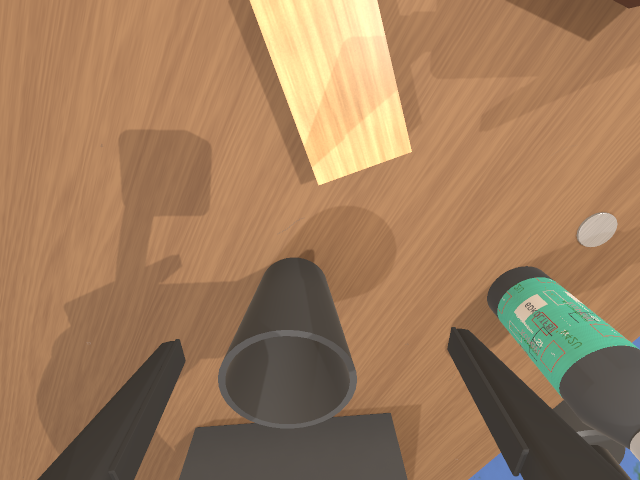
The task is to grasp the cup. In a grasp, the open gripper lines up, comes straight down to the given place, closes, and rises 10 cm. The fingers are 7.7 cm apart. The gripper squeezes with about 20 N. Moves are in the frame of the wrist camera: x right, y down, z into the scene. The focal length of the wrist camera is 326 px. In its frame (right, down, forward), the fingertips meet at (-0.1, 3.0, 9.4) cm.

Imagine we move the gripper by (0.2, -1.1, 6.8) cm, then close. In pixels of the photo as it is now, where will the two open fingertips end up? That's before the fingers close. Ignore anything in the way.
(243, 280) and (398, 274)

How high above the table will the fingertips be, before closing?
5.9 cm

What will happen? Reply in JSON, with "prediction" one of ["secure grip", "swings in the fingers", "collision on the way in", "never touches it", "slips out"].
{"prediction": "never touches it"}

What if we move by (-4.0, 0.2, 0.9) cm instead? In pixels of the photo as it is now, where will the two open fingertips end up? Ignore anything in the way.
(68, 345) and (313, 334)

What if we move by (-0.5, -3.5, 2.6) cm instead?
(197, 231) and (406, 223)

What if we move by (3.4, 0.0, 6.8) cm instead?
(310, 303) and (463, 297)

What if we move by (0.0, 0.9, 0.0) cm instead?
(183, 381) and (448, 369)

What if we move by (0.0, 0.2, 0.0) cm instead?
(183, 358) and (448, 346)

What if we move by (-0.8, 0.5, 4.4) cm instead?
(207, 327) and (389, 319)
